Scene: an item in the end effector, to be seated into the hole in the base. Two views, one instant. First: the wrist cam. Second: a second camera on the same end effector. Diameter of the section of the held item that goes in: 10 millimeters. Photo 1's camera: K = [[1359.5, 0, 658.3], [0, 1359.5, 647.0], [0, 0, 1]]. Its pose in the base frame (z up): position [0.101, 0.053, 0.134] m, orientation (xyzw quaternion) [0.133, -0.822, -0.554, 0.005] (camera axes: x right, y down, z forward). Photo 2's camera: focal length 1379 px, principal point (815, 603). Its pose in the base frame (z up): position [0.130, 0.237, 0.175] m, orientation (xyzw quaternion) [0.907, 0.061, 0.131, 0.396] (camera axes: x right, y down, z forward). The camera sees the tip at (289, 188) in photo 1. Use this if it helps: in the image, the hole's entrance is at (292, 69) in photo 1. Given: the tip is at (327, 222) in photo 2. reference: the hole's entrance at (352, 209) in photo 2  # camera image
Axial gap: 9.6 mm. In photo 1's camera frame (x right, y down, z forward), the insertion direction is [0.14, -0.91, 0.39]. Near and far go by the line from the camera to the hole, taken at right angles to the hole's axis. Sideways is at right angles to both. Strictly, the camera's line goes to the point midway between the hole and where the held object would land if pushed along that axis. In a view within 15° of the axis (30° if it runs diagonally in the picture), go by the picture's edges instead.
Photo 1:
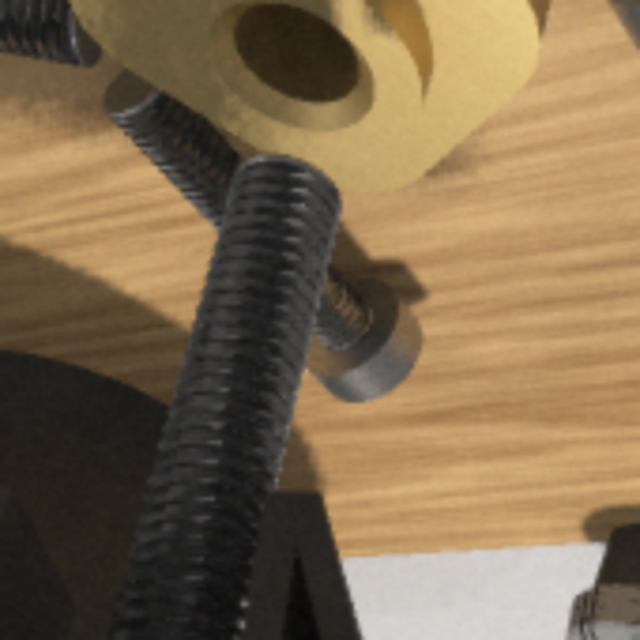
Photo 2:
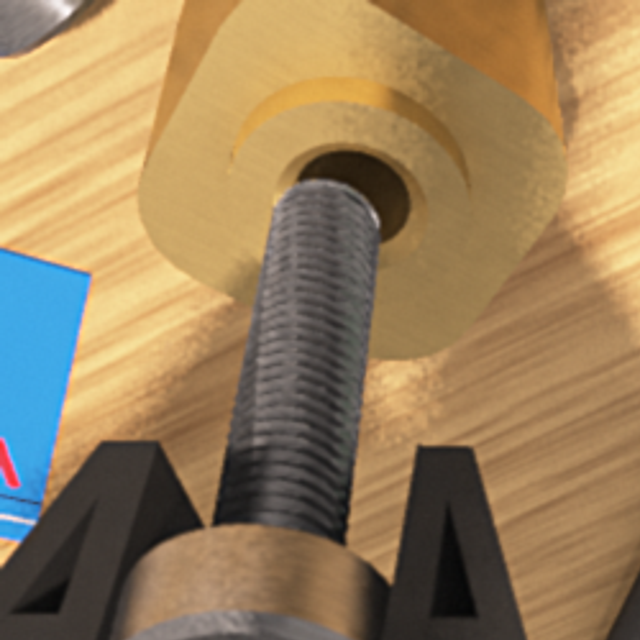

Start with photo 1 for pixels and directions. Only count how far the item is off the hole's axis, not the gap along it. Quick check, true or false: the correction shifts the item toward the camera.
True

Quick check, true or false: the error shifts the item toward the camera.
False

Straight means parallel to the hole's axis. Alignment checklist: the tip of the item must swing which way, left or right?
right

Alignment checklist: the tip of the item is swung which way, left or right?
left

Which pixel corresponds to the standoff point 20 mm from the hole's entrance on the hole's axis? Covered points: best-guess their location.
(236, 244)

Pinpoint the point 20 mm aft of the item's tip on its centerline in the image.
(242, 372)

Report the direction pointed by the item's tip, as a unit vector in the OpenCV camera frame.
[0.10, -0.92, 0.39]

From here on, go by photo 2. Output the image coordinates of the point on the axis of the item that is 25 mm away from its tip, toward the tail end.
(302, 388)

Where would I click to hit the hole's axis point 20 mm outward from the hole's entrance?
(346, 326)

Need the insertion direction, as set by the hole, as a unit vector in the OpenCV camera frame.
[-0.19, -0.73, 0.65]

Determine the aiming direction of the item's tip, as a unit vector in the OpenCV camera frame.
[-0.15, -0.74, 0.66]

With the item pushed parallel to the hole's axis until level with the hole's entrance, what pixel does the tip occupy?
(331, 169)

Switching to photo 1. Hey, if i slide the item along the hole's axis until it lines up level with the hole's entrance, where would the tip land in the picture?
(314, 109)
